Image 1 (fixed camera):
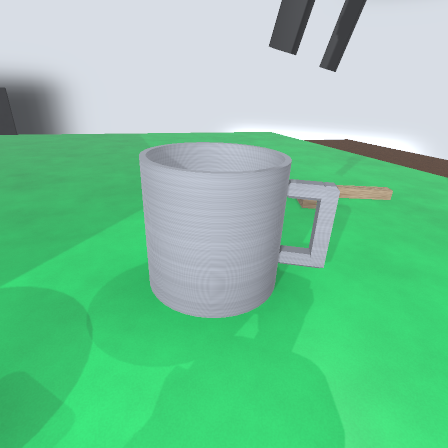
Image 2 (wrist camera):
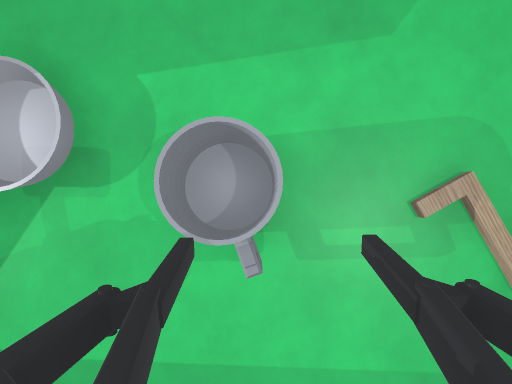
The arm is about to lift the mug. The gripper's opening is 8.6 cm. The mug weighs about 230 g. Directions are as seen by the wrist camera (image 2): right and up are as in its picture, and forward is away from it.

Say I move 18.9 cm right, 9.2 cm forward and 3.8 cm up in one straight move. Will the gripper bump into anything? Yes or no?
No
